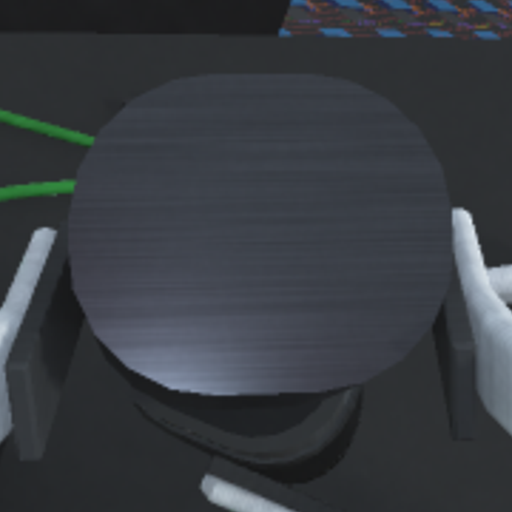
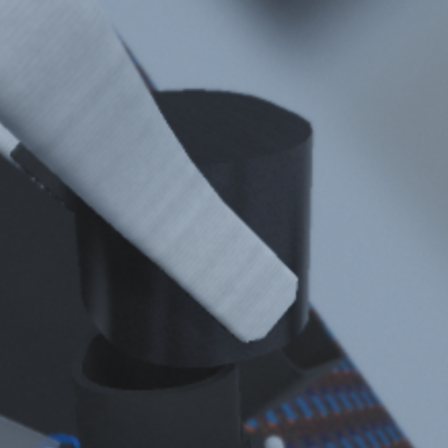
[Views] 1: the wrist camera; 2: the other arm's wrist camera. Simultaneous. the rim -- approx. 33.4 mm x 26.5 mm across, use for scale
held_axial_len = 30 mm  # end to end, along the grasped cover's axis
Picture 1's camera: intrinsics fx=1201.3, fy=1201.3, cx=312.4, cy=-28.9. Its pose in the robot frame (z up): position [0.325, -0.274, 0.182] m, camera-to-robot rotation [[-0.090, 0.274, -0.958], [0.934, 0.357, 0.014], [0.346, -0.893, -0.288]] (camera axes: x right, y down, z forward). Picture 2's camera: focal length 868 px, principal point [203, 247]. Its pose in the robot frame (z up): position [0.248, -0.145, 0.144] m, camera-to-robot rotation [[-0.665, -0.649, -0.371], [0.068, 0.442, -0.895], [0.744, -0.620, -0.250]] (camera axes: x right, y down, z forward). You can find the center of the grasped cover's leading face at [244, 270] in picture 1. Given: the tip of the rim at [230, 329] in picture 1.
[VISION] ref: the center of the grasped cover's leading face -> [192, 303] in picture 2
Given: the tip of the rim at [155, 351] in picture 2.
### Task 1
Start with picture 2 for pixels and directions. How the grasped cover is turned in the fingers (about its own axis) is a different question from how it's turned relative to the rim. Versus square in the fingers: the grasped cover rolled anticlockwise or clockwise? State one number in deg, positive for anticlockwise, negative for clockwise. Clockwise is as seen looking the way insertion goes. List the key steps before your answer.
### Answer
Across its leading end, its midline runs from [96, 326] to [280, 281]
Square in the fingers, that would run from [96, 326] to [280, 281]
So it's rolled about 0°
So: 0

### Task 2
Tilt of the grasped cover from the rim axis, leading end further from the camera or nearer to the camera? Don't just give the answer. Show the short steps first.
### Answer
If it were straight, the grasped cover would be seen about 71° from end-on
It's seen about 62° from end-on
Its tail end leans 71 - 62 = 9° nearer to the camera, so its leading end points further from the camera
So: further

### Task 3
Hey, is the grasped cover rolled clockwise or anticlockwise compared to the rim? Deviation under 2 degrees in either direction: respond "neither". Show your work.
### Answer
Across its leading end, its midline runs from [96, 326] to [280, 281]
Matched to the rim, that would run from [91, 306] to [293, 299]
So it's rolled about 24° anticlockwise
So: anticlockwise
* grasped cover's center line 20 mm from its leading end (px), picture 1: [256, 242]
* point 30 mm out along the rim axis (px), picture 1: [206, 289]
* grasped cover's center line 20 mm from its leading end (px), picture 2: [188, 186]
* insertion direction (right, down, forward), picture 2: [0.05, 0.96, 0.27]
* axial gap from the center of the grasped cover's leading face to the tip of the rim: 8.0 mm
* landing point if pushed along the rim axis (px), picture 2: [195, 348]
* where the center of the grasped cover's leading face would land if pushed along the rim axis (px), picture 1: [249, 282]

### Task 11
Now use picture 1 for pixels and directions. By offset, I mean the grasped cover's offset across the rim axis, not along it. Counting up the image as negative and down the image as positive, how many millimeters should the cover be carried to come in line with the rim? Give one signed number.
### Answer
+6.1 mm

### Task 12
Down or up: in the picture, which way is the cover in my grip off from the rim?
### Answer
up
